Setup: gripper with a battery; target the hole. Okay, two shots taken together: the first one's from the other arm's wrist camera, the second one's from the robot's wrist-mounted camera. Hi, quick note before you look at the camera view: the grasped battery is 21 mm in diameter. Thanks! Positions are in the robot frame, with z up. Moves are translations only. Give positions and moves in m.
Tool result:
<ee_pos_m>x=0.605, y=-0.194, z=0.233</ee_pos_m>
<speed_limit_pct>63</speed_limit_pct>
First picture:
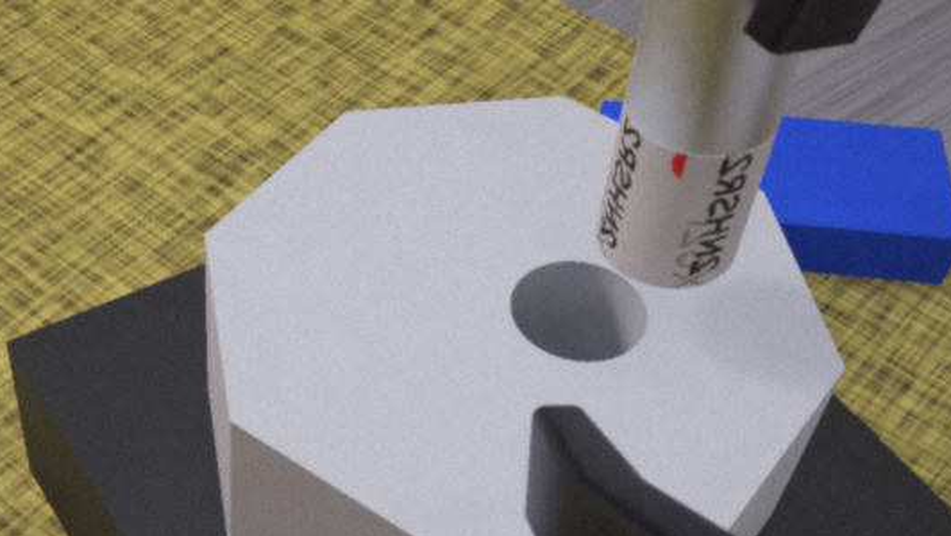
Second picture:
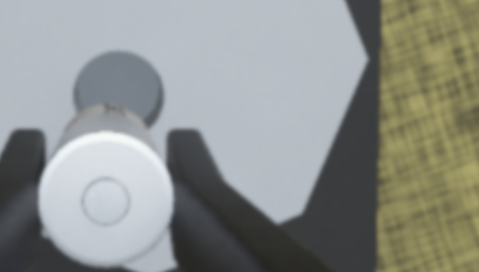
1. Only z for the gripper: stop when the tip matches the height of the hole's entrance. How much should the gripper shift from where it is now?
x=0.000, y=0.000, z=-0.013
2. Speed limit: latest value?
63%
